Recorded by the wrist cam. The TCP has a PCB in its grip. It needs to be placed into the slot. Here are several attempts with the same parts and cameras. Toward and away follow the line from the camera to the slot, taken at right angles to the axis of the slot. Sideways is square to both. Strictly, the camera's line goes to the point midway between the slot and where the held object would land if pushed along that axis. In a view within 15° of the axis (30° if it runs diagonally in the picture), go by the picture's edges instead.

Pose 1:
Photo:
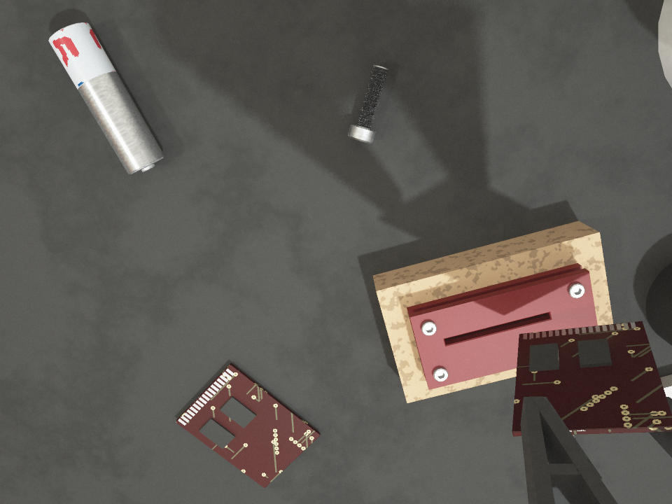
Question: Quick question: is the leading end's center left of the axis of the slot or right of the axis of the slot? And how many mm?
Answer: 21 mm right
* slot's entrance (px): (497, 329)

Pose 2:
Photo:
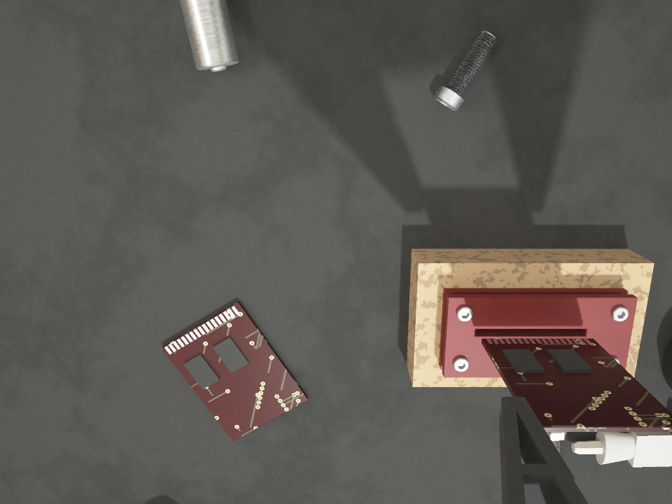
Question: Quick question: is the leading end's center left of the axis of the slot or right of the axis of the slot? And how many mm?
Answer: 0 mm
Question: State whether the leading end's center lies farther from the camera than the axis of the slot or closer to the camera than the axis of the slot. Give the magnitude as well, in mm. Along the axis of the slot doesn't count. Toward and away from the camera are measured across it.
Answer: 0 mm
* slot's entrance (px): (530, 332)

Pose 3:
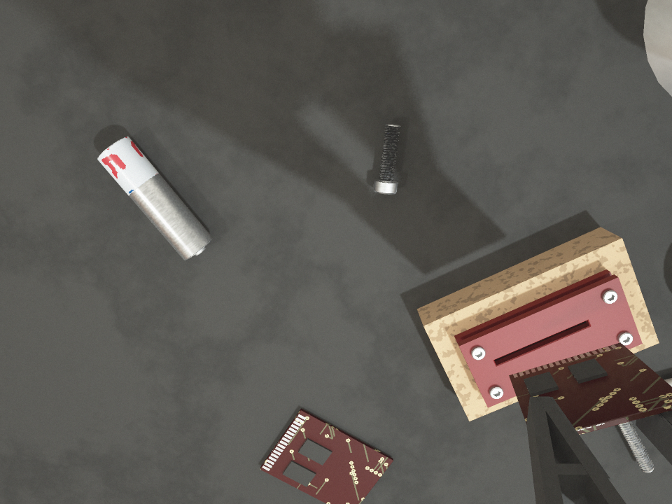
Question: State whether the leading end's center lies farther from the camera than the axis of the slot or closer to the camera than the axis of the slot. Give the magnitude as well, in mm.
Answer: 6 mm closer
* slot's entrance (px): (541, 343)

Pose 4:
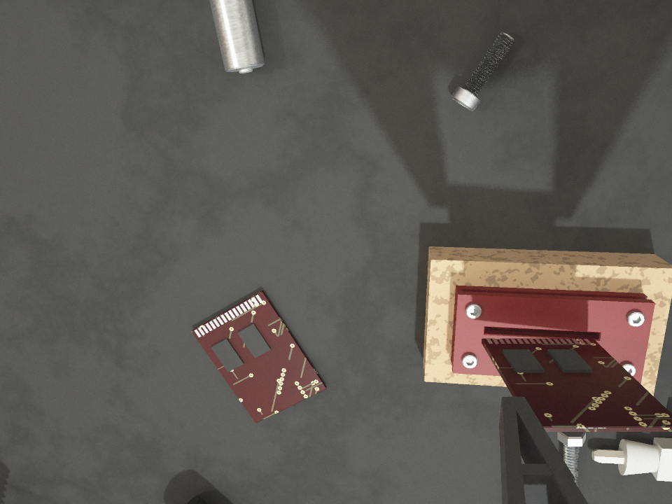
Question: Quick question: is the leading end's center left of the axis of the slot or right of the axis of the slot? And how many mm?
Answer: 2 mm left
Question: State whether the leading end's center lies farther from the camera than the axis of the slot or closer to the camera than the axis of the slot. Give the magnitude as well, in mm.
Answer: 1 mm closer
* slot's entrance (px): (541, 333)

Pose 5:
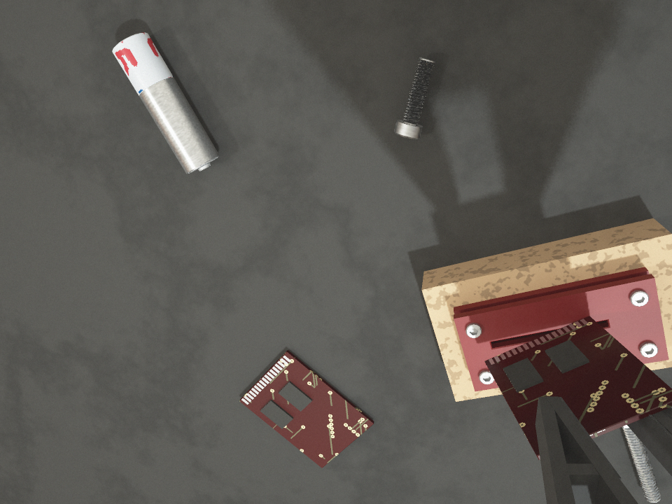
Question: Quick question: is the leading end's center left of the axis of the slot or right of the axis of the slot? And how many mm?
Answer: 4 mm left
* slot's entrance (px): (548, 334)

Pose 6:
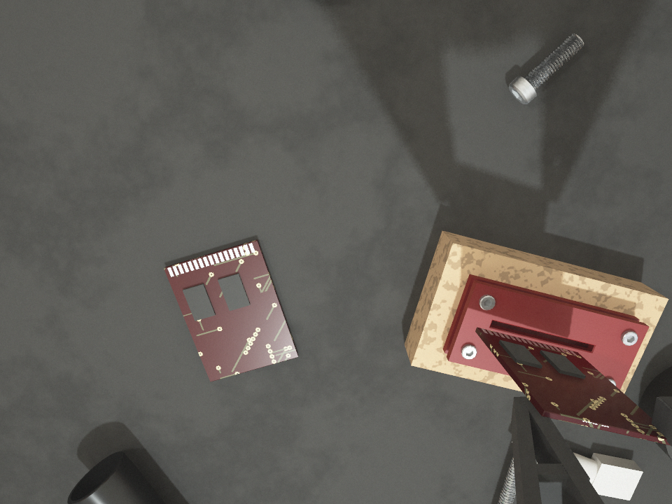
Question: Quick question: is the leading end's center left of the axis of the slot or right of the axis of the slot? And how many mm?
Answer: 5 mm left
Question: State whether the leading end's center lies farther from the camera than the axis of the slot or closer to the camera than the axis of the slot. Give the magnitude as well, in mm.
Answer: 7 mm closer
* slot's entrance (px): (542, 336)

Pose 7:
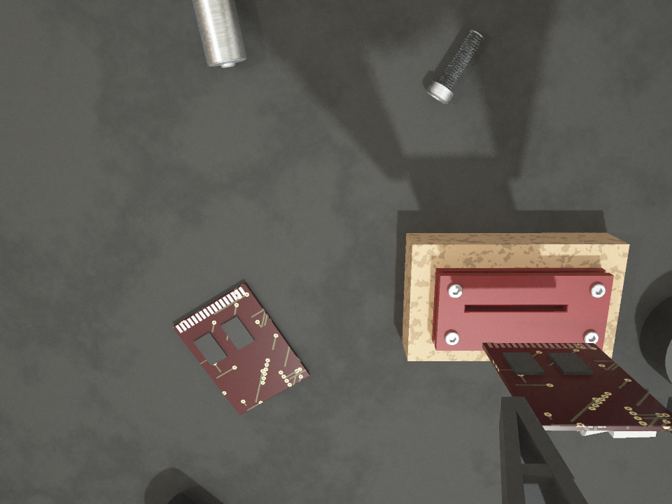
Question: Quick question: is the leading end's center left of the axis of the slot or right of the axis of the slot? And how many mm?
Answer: 0 mm
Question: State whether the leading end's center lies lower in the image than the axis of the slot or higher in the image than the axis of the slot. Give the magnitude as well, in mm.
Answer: 4 mm lower
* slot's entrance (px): (516, 308)

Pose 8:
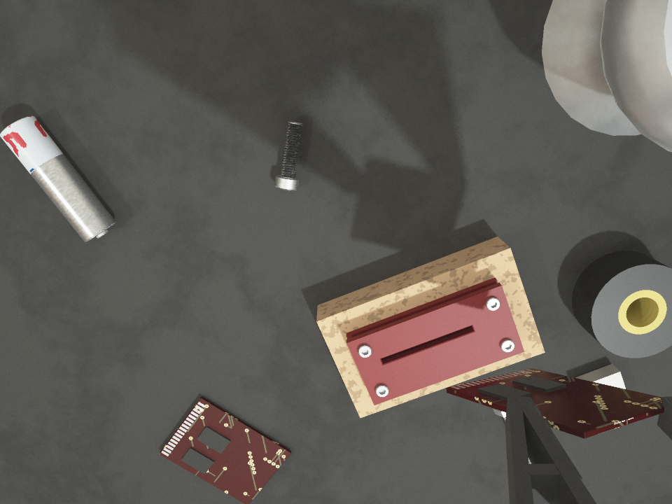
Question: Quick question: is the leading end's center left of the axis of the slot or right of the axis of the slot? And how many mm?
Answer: 16 mm right
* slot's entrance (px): (427, 345)
